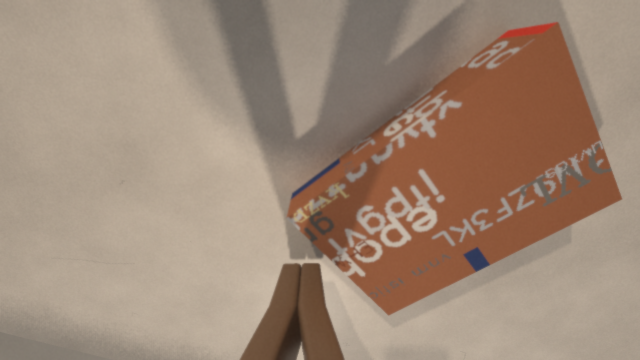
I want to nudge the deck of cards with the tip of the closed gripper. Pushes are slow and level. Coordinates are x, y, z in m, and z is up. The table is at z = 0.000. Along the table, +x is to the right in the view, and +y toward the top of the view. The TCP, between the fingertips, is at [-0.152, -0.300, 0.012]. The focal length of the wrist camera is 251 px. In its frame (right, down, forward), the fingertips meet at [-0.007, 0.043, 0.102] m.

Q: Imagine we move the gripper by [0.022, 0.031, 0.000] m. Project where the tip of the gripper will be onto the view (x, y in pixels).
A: [361, 223]

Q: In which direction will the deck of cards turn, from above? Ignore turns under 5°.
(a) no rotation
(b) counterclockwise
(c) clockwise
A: c

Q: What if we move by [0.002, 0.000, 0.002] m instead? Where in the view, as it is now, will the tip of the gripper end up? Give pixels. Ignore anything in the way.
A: [306, 290]

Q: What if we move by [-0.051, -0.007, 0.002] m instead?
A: [179, 300]

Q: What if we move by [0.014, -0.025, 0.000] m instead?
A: [336, 325]

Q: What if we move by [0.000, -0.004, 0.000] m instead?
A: [302, 292]
